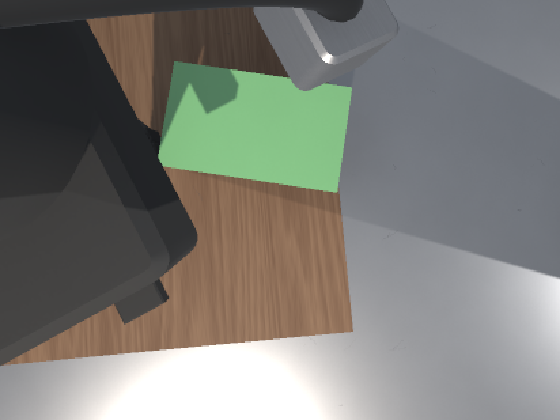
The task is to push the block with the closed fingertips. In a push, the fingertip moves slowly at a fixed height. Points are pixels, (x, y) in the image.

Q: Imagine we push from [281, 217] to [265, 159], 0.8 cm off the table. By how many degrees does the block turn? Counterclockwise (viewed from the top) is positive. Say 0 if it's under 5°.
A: 0

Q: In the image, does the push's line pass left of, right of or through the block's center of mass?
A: Through it

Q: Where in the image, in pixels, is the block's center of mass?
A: [258, 132]
